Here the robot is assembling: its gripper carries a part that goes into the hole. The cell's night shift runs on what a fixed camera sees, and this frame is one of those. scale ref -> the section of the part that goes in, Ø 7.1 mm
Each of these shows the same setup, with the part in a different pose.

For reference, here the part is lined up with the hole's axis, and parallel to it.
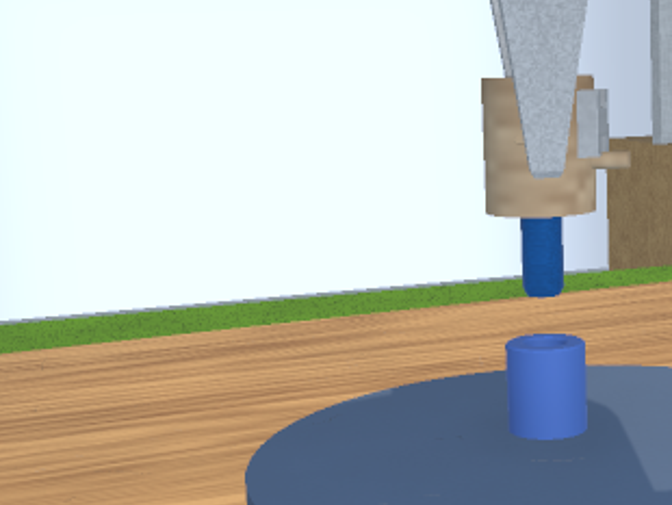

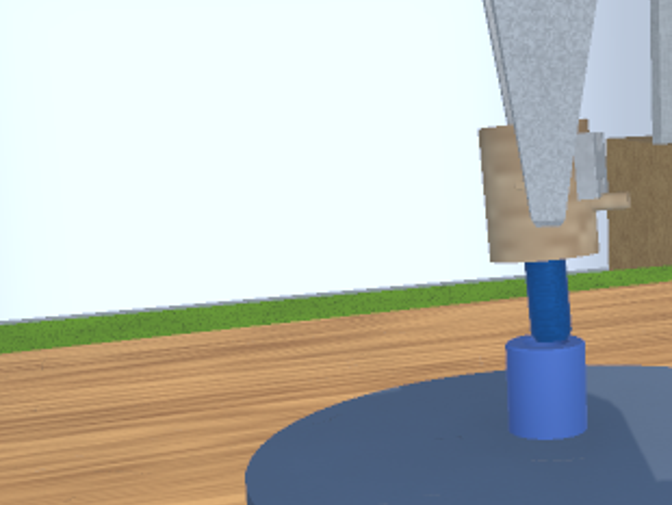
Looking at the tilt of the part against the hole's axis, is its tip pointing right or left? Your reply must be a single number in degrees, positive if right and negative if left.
3.3

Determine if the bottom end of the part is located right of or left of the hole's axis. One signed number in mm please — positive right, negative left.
1.2

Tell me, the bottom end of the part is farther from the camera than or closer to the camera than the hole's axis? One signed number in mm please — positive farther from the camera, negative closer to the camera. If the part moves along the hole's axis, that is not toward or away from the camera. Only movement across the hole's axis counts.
-0.5

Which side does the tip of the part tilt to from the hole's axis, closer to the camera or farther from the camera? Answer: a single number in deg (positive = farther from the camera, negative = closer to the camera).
-4.2
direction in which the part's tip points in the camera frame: [0.09, 0.99, 0.07]
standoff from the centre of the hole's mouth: 0.4 mm

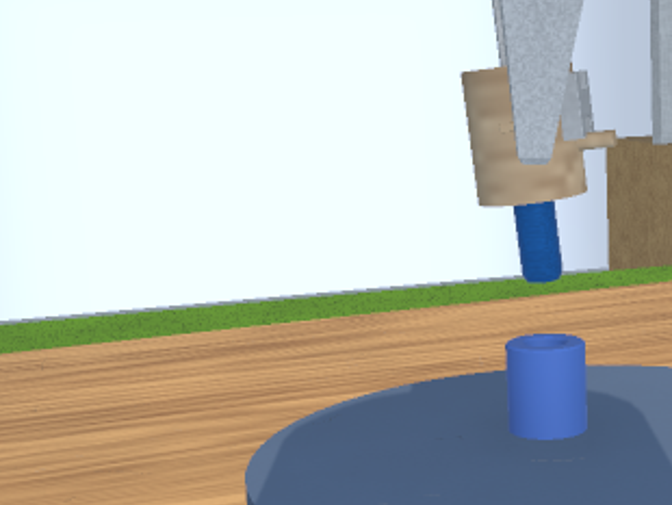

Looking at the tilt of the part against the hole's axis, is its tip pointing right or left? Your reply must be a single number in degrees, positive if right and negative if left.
5.5

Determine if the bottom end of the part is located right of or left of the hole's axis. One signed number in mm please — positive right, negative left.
0.1

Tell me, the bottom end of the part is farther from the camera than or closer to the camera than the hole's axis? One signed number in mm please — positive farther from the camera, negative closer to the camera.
1.9

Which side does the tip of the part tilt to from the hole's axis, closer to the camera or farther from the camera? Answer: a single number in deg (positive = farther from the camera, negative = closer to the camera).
0.1
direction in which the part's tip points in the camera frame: [0.13, 0.98, 0.14]
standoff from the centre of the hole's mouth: 10.4 mm

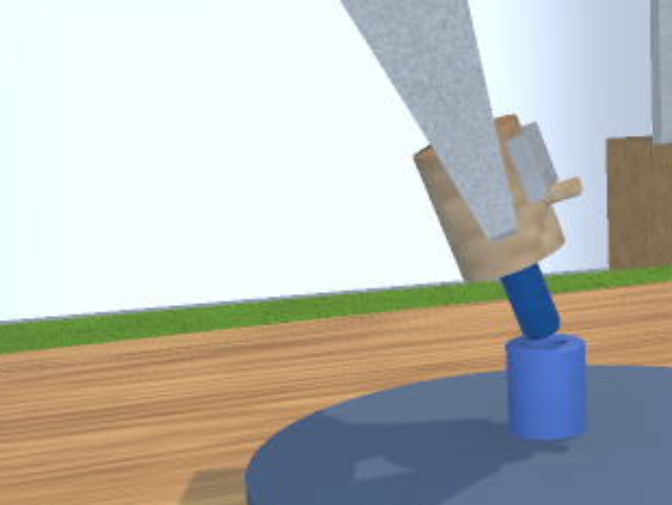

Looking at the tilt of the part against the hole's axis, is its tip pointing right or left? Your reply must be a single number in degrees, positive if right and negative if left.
19.2

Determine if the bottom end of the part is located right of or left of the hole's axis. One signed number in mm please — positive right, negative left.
-0.1

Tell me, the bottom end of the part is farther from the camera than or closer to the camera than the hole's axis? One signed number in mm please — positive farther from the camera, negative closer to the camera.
1.6

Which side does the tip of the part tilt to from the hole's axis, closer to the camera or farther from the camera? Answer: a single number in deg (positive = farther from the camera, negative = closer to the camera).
6.1
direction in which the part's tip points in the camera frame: [0.37, 0.90, 0.22]
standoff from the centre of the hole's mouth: 1.1 mm

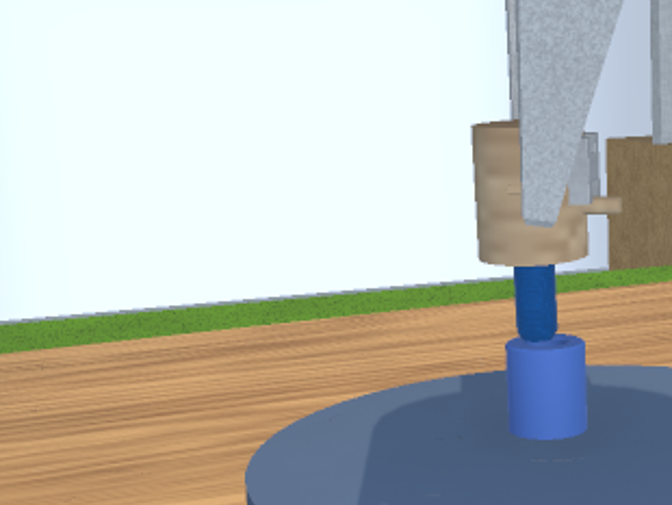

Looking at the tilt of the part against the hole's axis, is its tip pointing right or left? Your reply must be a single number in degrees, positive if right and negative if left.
1.0

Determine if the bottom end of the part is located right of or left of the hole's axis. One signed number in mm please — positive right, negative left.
-1.3

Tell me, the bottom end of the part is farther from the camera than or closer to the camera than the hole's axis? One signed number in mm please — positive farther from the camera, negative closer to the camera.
0.0

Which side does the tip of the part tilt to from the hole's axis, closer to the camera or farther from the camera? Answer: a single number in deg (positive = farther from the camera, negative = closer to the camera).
1.6
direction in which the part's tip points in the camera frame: [0.06, 0.98, 0.17]
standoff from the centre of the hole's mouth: 0.7 mm

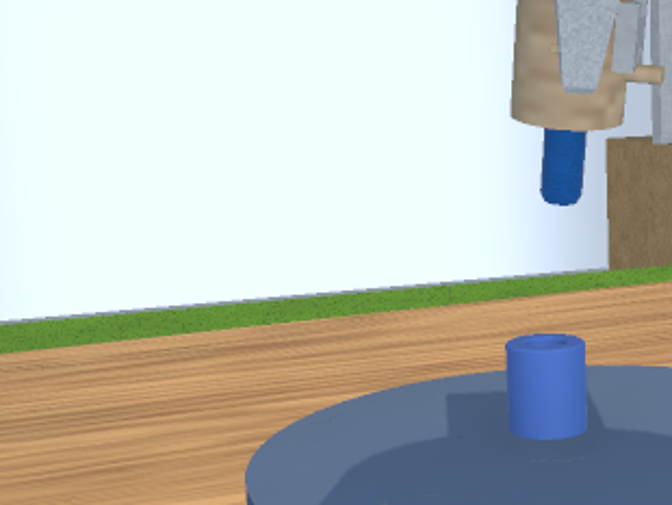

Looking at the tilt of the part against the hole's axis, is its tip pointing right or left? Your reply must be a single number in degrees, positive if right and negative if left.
-5.5

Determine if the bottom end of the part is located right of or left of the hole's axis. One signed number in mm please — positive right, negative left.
3.3

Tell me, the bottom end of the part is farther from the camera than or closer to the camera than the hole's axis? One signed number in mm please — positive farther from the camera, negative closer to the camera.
0.4

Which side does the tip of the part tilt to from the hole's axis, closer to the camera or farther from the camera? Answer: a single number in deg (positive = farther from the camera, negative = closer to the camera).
10.2
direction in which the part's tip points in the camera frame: [-0.05, 0.95, 0.32]
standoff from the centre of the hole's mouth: 24.1 mm

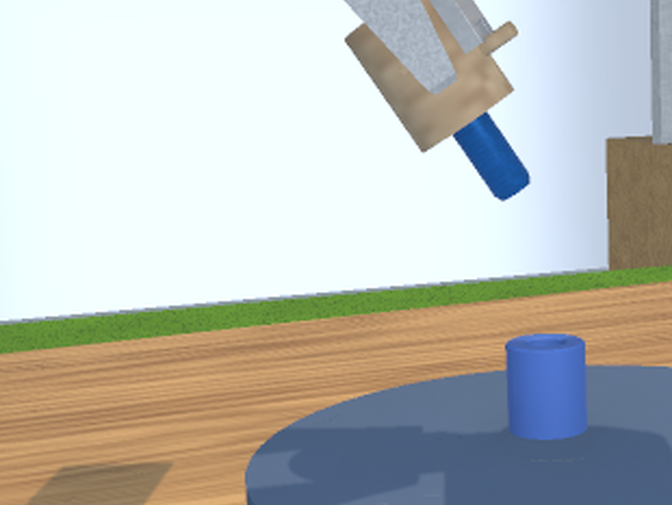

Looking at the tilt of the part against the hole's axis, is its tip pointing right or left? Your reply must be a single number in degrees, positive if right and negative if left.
32.2

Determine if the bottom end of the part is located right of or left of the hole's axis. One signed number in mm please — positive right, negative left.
-4.0

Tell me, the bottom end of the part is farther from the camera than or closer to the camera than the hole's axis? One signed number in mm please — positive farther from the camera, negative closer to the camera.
-0.1

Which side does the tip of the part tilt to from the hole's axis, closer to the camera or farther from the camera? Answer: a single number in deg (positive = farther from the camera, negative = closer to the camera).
1.7
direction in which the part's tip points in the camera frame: [0.56, 0.82, 0.13]
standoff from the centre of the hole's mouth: 26.0 mm
